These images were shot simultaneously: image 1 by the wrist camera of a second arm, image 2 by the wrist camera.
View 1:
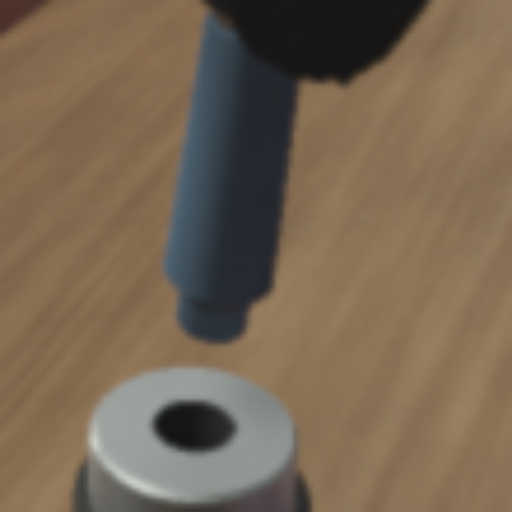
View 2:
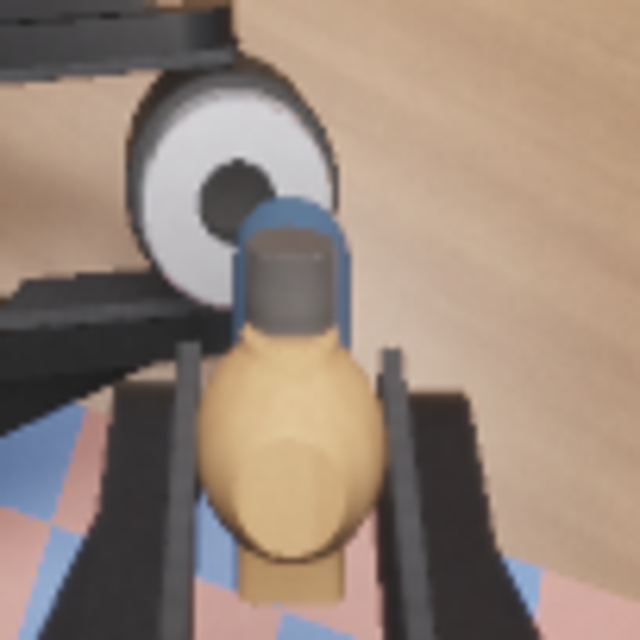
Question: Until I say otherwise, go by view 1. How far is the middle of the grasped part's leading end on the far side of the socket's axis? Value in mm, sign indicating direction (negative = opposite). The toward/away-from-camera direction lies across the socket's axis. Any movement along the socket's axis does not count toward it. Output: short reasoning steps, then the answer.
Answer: View 1: tip at (211, 321), socket at (193, 425)
View 2: tip at (292, 235), socket at (237, 202)
Let g be the gap along the axis, d the offset away from view 1's camera, and s the offset to the right in view 1
s ≈ 1.3 mm
In view 1 it looks 8.8 mm out along the axis: 0.82 g + 0.58 d = 8.8
In view 2 it looks 3.8 mm across the axis (right is positive): 0.96 d - 0.29 s = 3.8
Solving: g = 7.7 mm, d = 4.4 mm
So: 4.4
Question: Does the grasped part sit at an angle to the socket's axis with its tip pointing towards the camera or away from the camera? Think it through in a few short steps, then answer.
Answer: If it were straight, the grasped part would be seen about 60° from end-on
It's seen about 53° from end-on
Its back end leans 60 - 53 = 7° towards the camera, so its tip points away from the camera
So: away
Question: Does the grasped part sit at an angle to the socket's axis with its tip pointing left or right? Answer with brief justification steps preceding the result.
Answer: Tip at (211, 321)
20 mm back along its center line: (240, 127)
If it were straight, that would be at (218, 115)
The difference has a component of 21.8 px right
At about 11.49 px/mm, that's 21.8 / 11.49 = 1.9 mm
Its back end leans asin(1.9 / 20) = 5° that way, so its tip points left
So: left
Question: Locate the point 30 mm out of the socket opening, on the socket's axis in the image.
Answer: (204, 107)
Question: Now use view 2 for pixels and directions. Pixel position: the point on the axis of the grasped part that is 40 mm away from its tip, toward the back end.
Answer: (289, 466)
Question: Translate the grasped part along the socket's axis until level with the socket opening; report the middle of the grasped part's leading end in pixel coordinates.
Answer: (283, 214)
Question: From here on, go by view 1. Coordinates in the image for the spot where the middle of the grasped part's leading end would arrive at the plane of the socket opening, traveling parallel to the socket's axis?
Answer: (208, 397)
